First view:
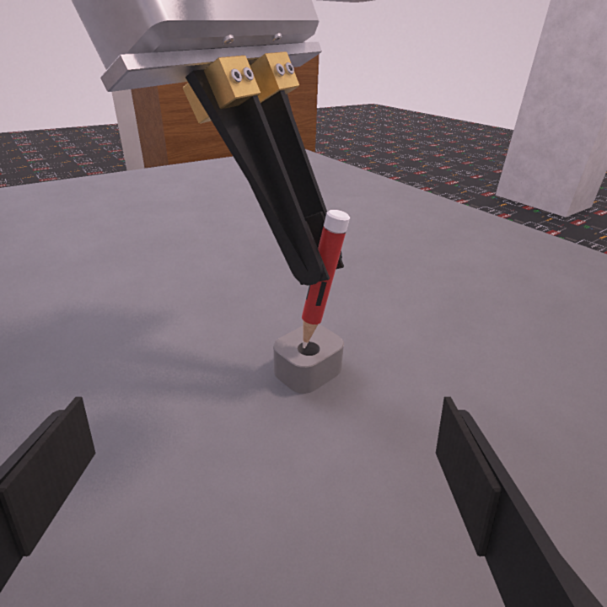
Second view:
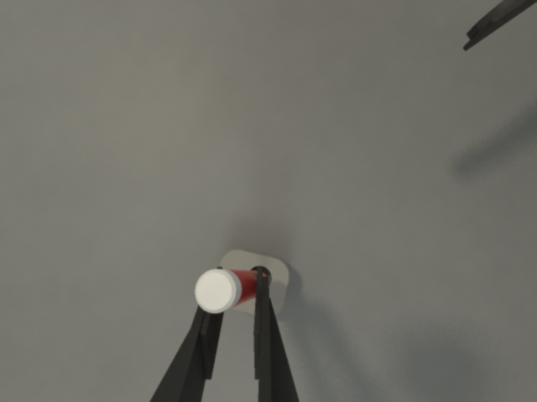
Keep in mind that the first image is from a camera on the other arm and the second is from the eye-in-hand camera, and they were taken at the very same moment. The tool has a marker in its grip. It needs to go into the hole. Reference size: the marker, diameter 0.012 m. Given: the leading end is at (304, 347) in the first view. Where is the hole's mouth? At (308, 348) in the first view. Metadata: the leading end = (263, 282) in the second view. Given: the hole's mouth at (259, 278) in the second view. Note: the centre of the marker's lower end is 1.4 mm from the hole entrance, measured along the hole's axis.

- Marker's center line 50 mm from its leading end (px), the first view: (322, 276)
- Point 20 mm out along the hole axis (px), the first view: (309, 321)
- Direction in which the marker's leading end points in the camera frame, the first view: [-0.20, 0.83, 0.52]
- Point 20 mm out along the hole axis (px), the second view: (256, 284)
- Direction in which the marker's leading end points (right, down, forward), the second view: [0.14, 0.23, 0.96]
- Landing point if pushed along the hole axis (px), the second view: (263, 281)
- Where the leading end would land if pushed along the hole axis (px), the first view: (304, 349)
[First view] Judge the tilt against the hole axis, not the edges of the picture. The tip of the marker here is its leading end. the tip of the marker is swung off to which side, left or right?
left
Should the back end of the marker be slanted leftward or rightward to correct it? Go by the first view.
It should be slanted leftward.
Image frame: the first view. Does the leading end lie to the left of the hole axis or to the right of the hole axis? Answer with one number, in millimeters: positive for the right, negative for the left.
-2.8
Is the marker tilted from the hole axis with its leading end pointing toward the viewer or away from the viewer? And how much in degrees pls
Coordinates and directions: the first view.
Toward, 1.3 deg
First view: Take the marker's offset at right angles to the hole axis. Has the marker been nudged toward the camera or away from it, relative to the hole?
Toward it
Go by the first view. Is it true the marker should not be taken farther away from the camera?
No
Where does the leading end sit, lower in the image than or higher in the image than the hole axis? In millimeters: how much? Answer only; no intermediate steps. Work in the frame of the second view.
Lower, 1.8 mm
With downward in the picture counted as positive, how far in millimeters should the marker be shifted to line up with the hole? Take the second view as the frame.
-1.8 mm
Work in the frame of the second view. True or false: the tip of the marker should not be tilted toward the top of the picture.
False
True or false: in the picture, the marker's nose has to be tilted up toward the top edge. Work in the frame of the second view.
True
